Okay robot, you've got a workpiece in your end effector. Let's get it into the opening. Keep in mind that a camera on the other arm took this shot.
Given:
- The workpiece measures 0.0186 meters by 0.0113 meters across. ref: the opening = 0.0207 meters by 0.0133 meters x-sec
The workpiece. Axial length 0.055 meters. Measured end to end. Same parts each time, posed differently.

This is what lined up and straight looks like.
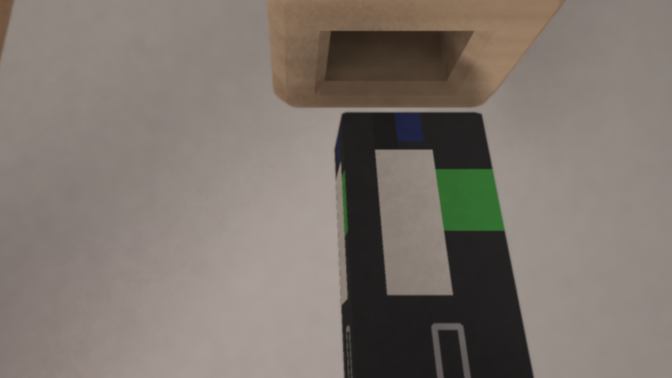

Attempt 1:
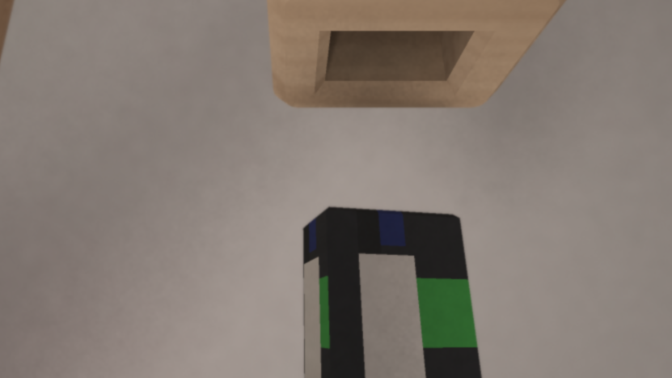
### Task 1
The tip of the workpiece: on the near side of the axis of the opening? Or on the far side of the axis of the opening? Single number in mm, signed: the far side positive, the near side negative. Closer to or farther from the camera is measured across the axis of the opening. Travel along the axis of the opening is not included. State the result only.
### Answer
2.3
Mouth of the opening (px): [394, 66]
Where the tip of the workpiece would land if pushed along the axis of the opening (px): [366, 78]

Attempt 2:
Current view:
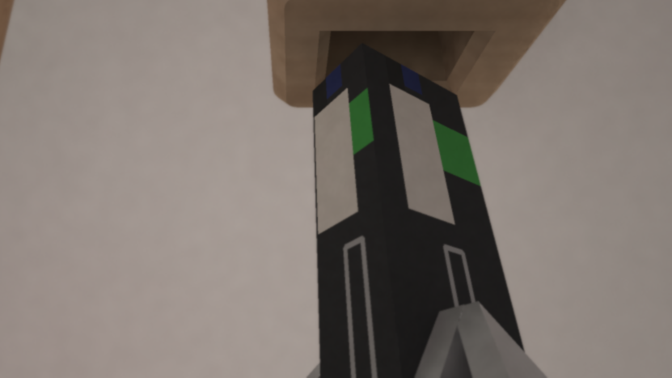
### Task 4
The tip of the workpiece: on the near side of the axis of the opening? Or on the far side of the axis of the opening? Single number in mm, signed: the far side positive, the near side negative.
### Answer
-0.7
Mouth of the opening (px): [394, 66]
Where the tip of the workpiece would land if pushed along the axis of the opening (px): [382, 65]

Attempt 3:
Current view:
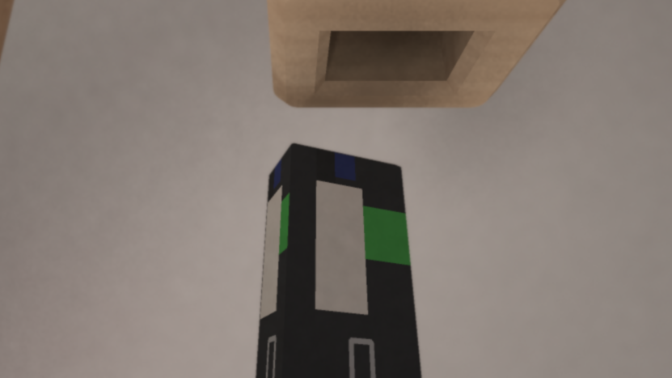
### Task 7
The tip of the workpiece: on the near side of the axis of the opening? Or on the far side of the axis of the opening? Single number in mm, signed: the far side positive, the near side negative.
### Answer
8.7
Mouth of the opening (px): [394, 66]
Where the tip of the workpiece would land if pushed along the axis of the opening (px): [330, 101]

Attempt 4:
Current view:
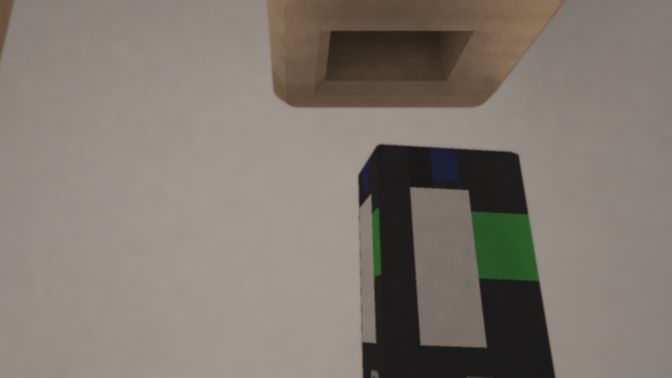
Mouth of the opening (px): [394, 66]
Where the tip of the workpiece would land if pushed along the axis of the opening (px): [418, 66]

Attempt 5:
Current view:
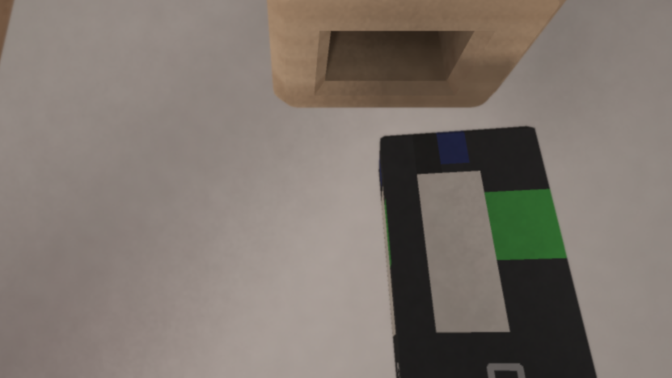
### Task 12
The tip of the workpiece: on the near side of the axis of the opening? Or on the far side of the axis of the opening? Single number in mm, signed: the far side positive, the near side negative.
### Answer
-0.4
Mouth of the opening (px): [394, 66]
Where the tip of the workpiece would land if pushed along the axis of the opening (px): [433, 58]

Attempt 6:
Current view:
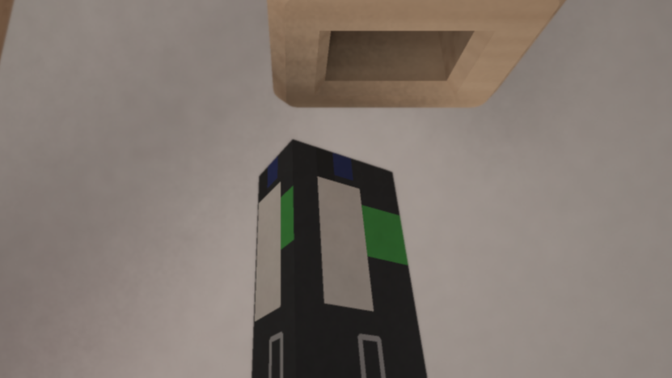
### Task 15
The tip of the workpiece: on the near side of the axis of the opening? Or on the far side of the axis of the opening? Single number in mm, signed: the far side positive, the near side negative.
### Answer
8.3
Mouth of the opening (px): [394, 66]
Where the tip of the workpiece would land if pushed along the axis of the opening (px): [323, 100]

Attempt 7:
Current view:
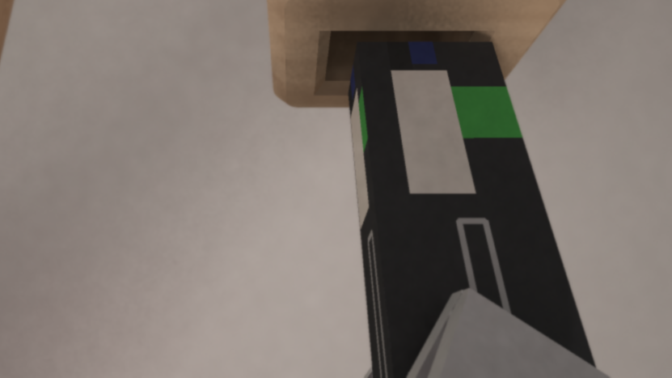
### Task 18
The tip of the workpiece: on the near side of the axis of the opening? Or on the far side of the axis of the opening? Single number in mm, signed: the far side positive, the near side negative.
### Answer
-1.4
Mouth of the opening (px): [394, 66]
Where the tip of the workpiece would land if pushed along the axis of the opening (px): [413, 58]
